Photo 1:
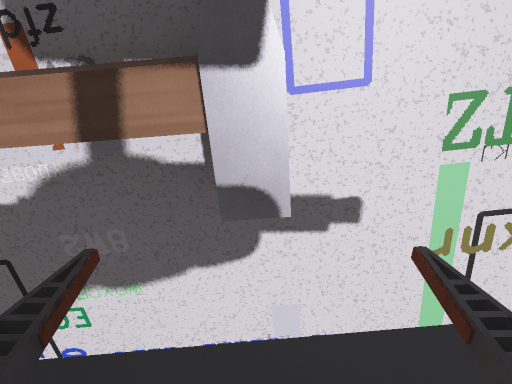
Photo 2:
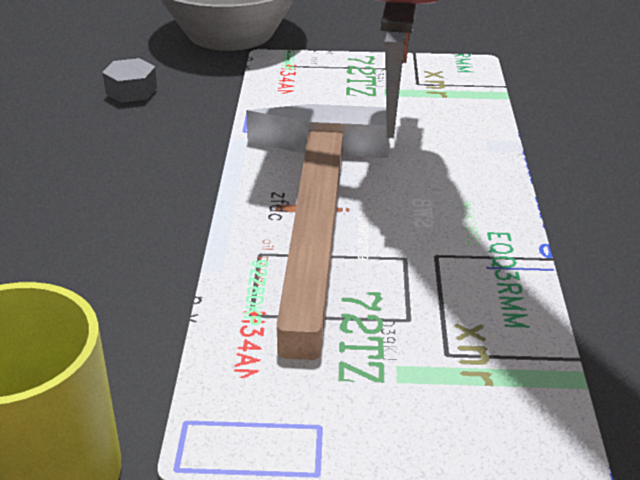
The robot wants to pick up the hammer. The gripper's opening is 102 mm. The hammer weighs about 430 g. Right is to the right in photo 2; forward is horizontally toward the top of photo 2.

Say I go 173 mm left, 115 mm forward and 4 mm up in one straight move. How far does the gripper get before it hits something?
About 133 mm
